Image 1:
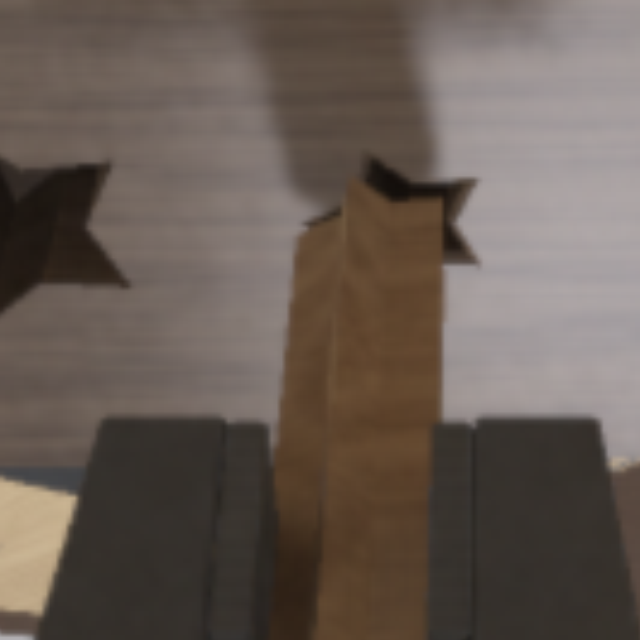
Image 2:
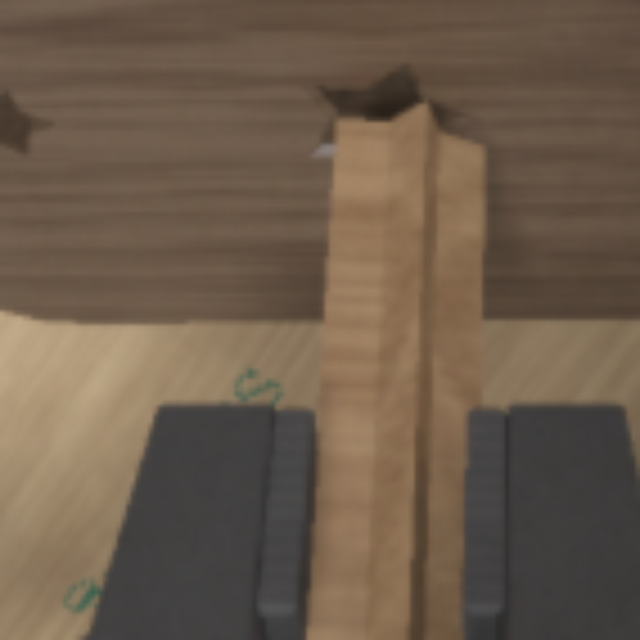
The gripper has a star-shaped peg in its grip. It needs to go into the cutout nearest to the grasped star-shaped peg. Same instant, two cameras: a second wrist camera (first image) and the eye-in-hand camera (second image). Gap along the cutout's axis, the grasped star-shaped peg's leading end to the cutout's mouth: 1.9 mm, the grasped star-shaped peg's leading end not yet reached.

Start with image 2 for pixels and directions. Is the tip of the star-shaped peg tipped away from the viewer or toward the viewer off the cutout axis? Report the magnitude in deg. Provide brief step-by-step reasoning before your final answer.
Tip at (404, 147)
30 mm back along its center line: (389, 529)
If it were straight, that would be at (389, 529)
The difference has a component of 0.0 px toward the viewer
At about 7.26 px/mm, that's 0.0 / 7.26 = 0.0 mm
Its back end leans asin(0.0 / 30) = 0° that way
Answer: 0 deg
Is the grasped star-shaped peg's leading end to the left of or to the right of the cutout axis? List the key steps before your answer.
Tip at (404, 147), cutout at (384, 120)
Gap along the axis ≈ 1.9 mm
Pushed straight in, it lands at (405, 125)
Its miss has a component of 20.9 px to the right
Scale that way ≈ 13.95 px/mm
Offset = 20.9 / 13.95 = 1.5 mm
Answer: right
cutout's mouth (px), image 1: (400, 223)
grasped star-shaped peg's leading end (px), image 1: (378, 234)
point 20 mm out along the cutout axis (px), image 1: (390, 429)
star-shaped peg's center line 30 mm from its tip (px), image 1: (359, 567)
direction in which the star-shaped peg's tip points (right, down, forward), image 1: [0.00, -0.62, 0.79]
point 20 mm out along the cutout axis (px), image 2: (373, 361)
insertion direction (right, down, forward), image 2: [0.00, -0.79, 0.61]
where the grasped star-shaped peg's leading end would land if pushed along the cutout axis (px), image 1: (379, 216)
